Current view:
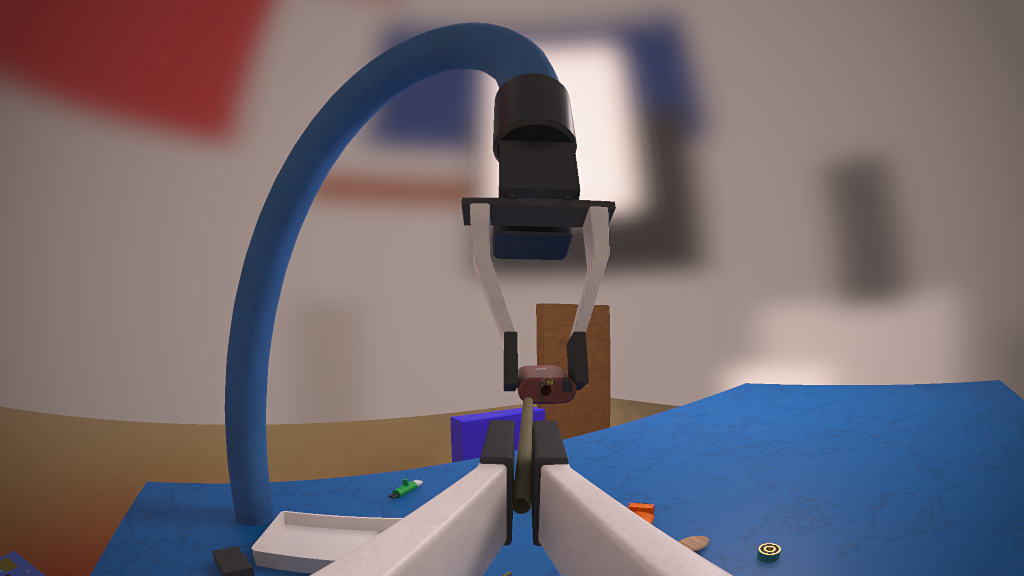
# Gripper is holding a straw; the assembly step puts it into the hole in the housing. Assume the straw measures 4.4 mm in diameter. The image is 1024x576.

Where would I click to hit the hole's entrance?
(546, 390)
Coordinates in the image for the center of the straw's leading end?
(528, 402)
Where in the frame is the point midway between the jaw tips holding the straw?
(522, 458)
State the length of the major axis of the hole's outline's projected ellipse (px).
11 px
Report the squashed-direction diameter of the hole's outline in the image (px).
11 px
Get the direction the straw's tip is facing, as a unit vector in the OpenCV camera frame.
[0.05, 0.03, 1.00]
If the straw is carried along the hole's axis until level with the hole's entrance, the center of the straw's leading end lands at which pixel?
(525, 391)
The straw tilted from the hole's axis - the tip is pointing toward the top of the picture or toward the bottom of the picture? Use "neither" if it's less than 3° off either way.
neither
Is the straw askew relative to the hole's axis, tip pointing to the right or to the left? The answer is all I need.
right
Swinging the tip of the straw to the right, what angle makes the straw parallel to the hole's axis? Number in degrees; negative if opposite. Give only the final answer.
-5
